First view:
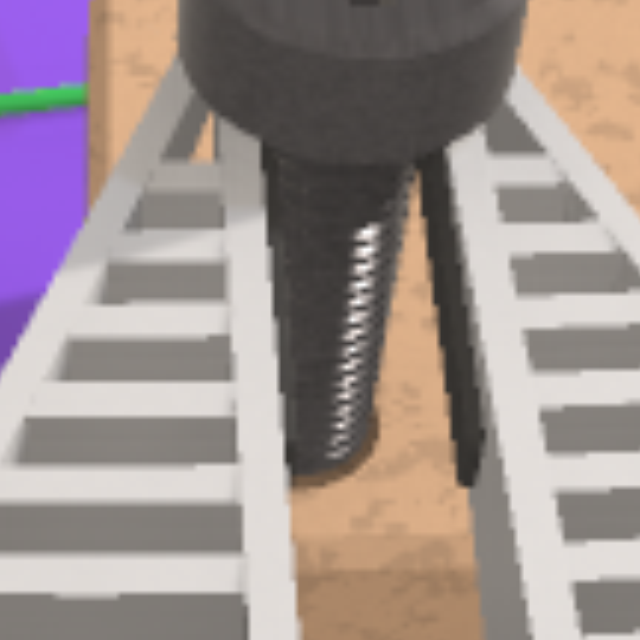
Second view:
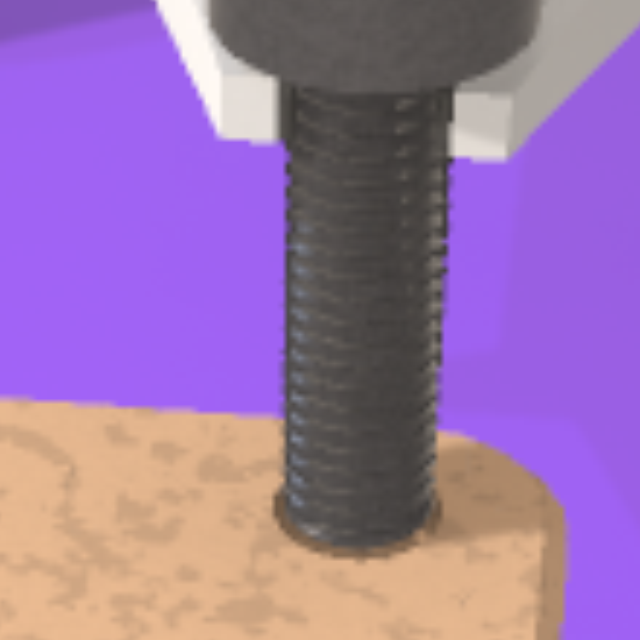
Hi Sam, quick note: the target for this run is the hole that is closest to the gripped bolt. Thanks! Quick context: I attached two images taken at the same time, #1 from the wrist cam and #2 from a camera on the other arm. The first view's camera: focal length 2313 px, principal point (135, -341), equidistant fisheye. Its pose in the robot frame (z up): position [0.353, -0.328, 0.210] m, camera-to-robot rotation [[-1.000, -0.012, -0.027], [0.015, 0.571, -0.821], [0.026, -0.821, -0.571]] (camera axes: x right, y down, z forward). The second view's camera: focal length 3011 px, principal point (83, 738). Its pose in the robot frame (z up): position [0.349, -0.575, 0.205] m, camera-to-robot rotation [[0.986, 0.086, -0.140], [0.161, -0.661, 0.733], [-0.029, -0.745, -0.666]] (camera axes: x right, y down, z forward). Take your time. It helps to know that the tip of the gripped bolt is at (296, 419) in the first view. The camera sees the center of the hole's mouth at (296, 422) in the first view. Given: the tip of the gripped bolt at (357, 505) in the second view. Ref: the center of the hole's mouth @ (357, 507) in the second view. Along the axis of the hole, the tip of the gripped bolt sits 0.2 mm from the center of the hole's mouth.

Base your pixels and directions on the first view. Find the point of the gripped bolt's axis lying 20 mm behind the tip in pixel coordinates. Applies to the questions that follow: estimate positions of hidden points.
(323, 224)

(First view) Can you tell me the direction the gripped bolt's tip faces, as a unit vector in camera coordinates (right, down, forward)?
[-0.03, 0.82, 0.57]

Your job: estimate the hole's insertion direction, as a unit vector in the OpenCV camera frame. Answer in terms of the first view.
[-0.03, 0.82, 0.57]

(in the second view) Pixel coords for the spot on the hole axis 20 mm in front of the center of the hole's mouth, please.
(367, 244)

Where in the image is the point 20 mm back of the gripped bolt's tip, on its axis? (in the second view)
(366, 243)

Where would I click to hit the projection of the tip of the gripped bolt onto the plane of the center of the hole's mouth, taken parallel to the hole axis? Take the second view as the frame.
(357, 508)

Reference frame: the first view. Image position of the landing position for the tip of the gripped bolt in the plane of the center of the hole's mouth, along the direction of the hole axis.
(296, 421)

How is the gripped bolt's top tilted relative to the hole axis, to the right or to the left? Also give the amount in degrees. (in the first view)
0°

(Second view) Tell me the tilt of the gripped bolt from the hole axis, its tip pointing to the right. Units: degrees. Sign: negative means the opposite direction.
0
